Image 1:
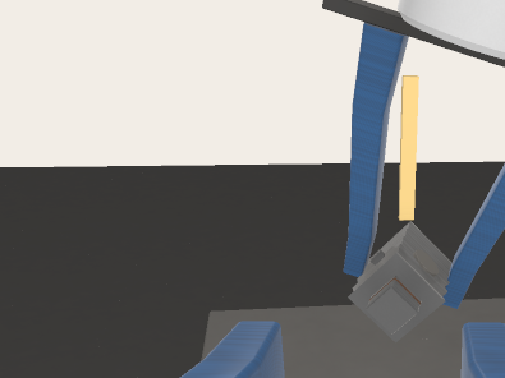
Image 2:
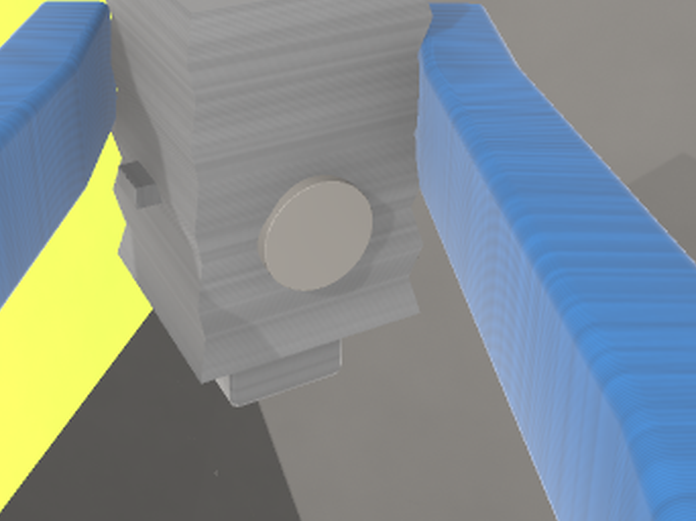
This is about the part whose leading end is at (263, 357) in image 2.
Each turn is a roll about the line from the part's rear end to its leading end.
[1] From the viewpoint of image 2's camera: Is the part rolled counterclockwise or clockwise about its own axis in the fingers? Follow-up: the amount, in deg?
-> counterclockwise, 29°
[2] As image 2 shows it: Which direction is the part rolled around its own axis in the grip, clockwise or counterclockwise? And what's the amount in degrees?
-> counterclockwise, 29°
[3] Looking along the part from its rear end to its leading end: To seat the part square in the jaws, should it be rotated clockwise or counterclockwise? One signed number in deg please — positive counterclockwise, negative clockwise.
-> -29
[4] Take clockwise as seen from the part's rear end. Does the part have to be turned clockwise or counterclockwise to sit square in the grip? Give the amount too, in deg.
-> clockwise, 29°
